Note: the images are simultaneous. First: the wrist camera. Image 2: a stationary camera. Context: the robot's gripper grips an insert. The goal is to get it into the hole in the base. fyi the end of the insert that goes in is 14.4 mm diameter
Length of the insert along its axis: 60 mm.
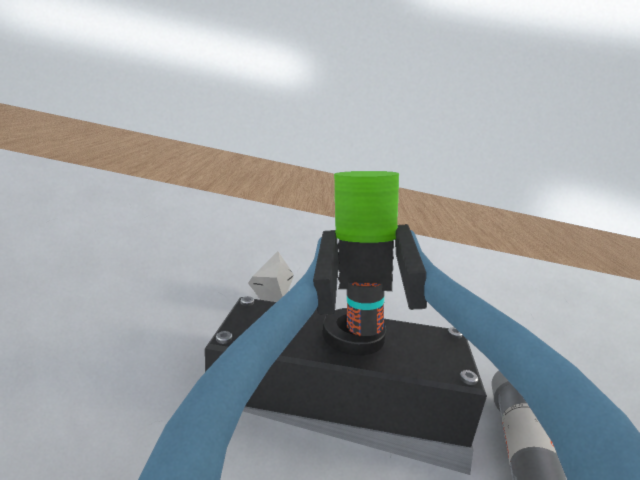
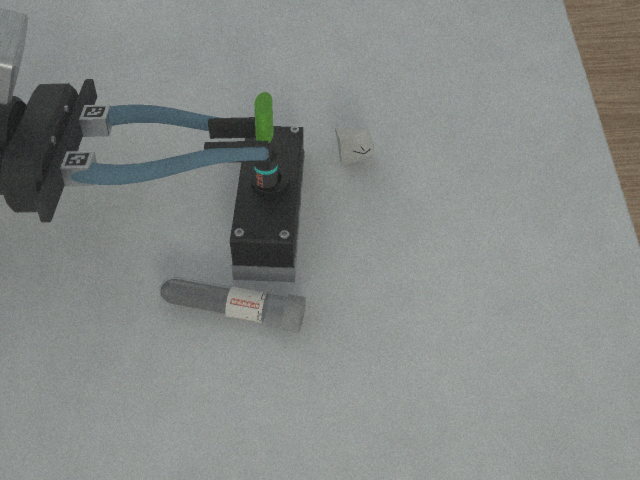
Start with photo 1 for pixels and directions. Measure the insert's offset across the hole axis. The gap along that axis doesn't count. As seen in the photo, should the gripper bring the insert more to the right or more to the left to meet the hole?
It should bring it more to the left.

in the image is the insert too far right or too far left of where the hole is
too far right

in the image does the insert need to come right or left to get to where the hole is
left

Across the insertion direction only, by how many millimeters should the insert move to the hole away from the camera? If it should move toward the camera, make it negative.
+2 mm

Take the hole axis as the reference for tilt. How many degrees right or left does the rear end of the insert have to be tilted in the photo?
6.9° right.

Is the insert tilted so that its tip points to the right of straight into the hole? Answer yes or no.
yes
